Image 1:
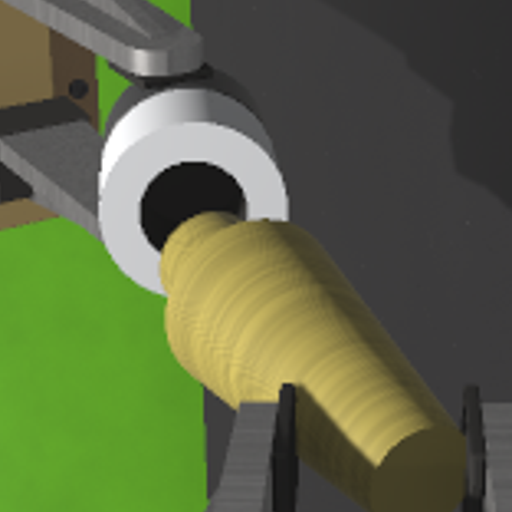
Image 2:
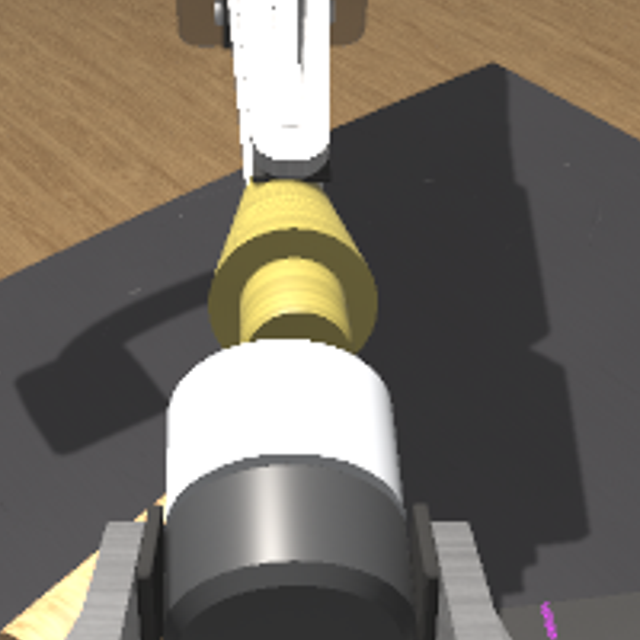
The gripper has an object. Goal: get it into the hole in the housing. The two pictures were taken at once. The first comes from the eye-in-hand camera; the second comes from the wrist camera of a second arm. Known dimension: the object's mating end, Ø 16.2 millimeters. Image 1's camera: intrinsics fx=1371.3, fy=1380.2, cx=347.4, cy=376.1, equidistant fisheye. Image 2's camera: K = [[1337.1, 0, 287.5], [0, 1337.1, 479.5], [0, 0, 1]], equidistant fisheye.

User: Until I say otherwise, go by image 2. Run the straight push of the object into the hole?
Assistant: Not yet. Tilt the object's rear end 18° toward the viewer, pivoting on its tip. Shift the object 2.9 mm to the left and 1.6 mm toward the viewer. Then push it straight in.
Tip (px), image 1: [207, 260]
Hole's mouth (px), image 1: [193, 212]
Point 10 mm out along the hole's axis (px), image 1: [196, 236]
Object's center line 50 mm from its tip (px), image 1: [353, 409]
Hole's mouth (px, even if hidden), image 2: [280, 419]
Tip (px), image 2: [298, 360]
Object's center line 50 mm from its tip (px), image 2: [285, 227]
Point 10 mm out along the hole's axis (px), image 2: [277, 365]
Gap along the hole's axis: 12.5 mm
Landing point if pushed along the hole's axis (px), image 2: [301, 426]
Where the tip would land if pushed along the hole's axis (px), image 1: [203, 229]
